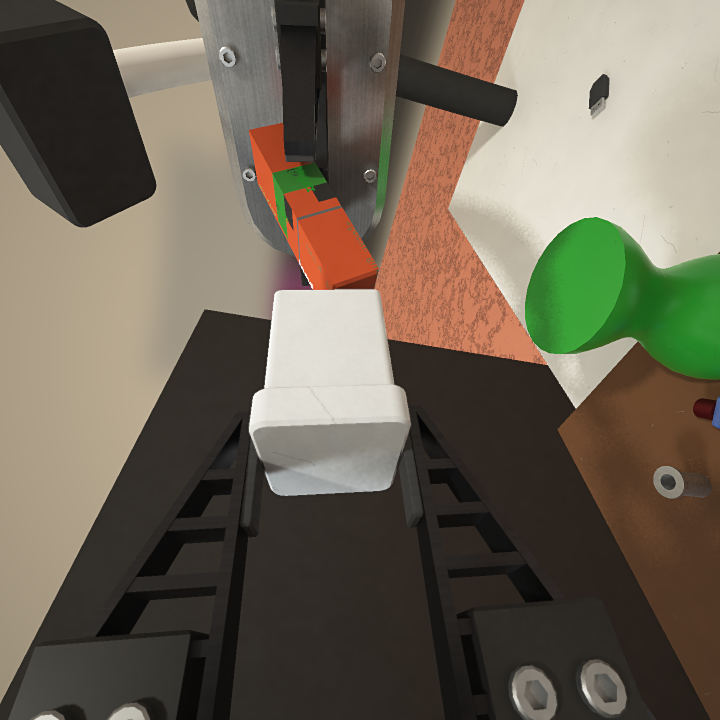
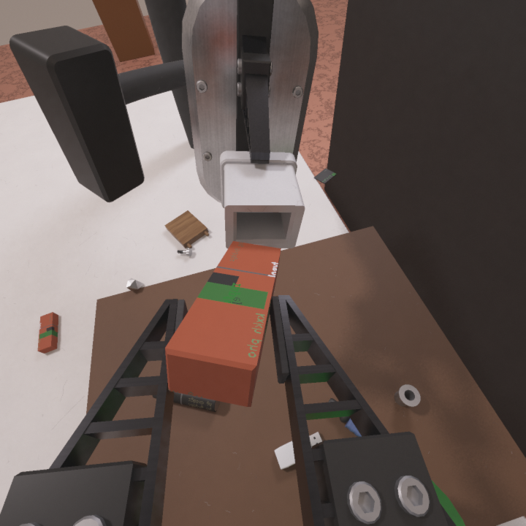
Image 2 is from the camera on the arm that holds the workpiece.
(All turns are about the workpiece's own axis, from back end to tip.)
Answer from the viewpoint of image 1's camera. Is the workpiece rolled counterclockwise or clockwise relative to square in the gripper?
Counterclockwise
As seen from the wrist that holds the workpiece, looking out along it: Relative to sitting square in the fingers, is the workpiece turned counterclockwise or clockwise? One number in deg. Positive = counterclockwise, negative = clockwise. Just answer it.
-4
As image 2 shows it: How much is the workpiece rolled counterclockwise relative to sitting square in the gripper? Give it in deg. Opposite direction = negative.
-4
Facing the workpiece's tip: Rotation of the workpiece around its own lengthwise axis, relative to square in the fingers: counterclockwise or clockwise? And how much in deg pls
Counterclockwise, 4 degrees
